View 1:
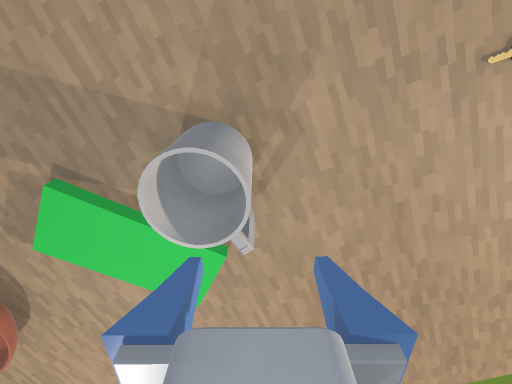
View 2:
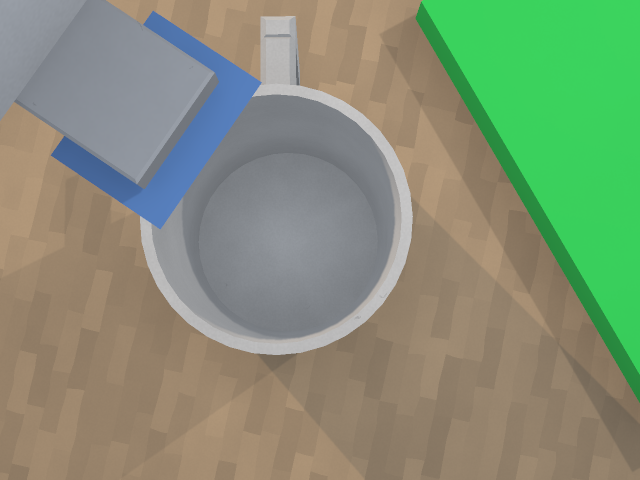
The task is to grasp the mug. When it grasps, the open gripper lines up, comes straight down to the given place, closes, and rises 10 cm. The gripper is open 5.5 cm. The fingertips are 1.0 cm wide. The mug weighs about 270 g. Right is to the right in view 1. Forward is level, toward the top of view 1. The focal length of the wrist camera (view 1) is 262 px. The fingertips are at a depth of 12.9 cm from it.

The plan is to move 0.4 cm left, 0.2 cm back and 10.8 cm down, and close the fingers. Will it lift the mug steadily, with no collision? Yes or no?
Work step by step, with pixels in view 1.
Open fingertips: [221, 182] and [284, 182]
Their height above the table: 7.0 cm
Way in: clear.
The fingers overlap it by 3.2 cm from their tips.
Width at the pads: 0.5 cm
Once gripped, the pads press on it about 5° from head-on.
Weight: about 270 g
Center of mass: [211, 179], 3.8 cm horizontally from the middle of where it's gripped
The pads can hold that.
Answer: Yes
